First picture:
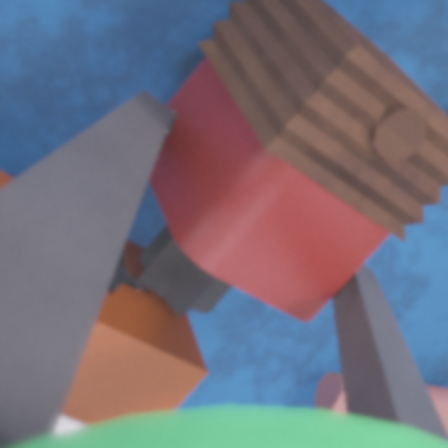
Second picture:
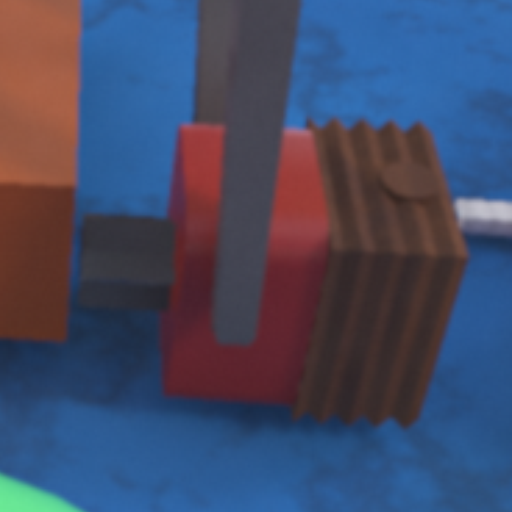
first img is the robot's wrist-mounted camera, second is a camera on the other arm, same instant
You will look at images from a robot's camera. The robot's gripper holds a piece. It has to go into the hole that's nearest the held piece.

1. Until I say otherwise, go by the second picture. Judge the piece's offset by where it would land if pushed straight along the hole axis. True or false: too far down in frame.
True
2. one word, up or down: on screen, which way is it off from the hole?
down
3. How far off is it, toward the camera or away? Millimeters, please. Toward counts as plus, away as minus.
+12.1 mm
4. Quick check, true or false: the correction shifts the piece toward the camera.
False
